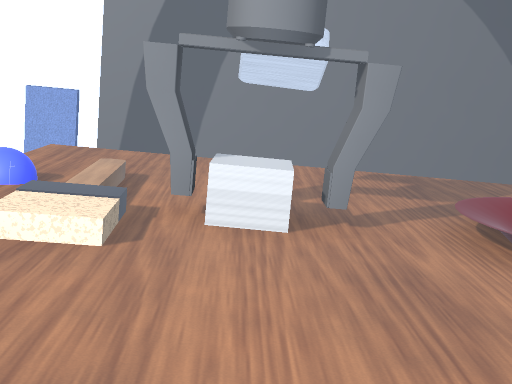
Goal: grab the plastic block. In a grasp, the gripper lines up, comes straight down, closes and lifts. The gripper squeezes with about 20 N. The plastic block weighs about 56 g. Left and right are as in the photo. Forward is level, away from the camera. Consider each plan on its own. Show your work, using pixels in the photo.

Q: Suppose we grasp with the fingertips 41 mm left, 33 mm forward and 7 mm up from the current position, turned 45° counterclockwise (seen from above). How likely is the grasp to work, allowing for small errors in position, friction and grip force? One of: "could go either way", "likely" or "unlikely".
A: Open fingertips: (141, 172) and (233, 168)
Their height above the table: 19 mm
Way in: clear.
Between the pads: nothing. They close 7 mm to the side of it.
Answer: unlikely

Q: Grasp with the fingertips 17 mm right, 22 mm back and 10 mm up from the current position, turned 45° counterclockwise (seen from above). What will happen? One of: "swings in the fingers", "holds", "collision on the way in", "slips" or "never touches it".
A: Open fingertips: (243, 194) and (334, 185)
Their height above the table: 22 mm
Way in: clear.
The fingers overlap it by 10 mm from their tips.
They meet a corner or a slope.
That's too steep for friction to hold.
Answer: slips
